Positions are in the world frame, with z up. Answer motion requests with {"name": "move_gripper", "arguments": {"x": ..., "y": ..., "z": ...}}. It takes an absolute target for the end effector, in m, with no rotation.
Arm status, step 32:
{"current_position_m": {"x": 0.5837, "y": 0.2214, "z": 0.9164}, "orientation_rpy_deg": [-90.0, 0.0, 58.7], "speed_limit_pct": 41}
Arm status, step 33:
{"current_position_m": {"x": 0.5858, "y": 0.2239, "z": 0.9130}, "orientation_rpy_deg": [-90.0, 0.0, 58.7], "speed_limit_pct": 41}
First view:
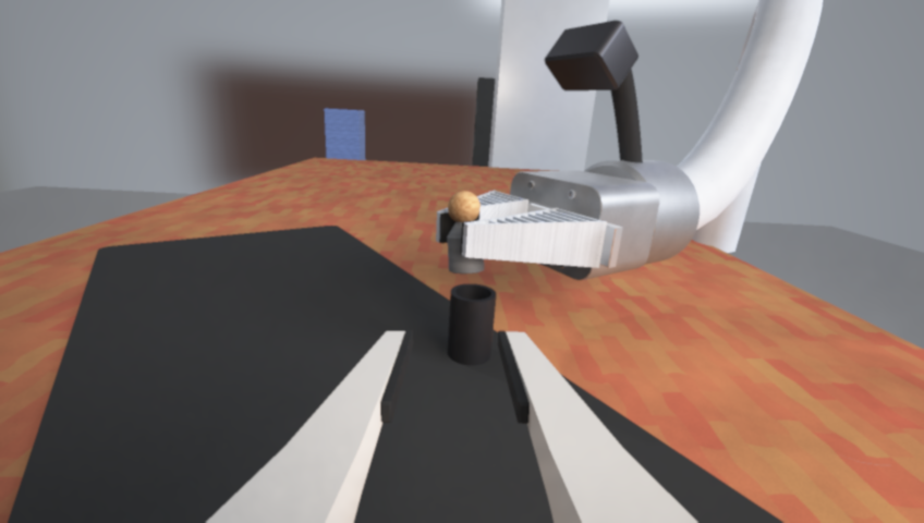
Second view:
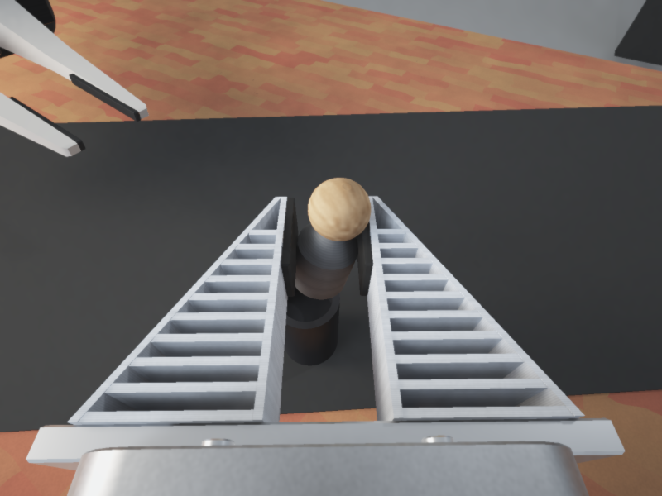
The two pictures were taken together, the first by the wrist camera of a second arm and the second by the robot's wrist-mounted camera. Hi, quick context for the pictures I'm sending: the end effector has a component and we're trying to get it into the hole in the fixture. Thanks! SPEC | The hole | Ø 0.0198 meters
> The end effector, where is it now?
{"x": 0.5858, "y": 0.2239, "z": 0.9130}
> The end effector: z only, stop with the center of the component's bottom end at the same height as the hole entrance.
{"name": "move_gripper", "arguments": {"x": 0.5858, "y": 0.2239, "z": 0.9016}}
